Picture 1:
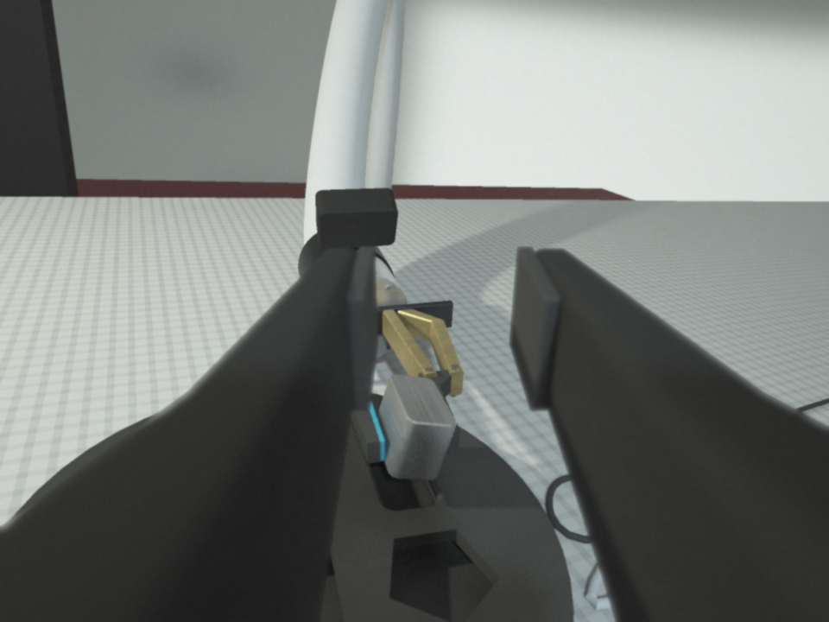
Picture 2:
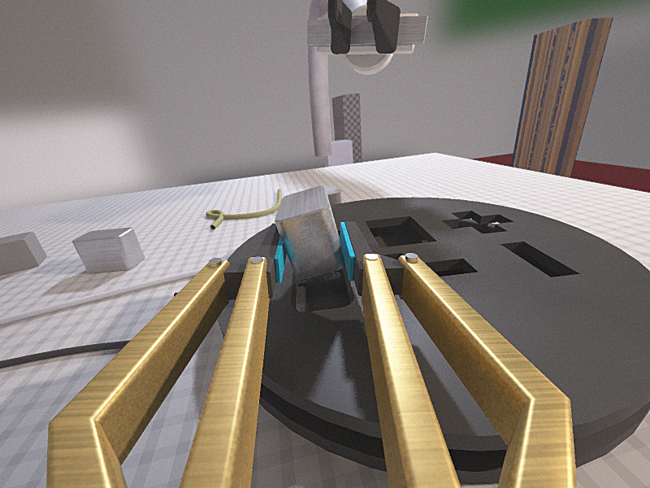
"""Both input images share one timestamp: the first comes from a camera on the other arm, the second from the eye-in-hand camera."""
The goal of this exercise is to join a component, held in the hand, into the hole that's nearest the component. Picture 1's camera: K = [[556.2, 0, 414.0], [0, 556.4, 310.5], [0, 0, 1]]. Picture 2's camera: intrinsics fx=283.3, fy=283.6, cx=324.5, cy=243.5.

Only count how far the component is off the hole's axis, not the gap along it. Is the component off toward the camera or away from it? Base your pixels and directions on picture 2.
away
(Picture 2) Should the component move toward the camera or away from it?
toward
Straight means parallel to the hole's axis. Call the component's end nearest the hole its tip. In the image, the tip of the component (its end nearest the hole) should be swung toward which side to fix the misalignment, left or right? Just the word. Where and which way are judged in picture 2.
left
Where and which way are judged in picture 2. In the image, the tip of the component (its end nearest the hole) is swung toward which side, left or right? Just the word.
right
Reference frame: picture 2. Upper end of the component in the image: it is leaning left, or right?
left
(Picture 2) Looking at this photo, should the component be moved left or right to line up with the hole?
It should be moved left.
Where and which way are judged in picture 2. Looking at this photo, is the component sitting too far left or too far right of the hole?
It's sitting too far right.
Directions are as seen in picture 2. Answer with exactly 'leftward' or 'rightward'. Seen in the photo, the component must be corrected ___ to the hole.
leftward
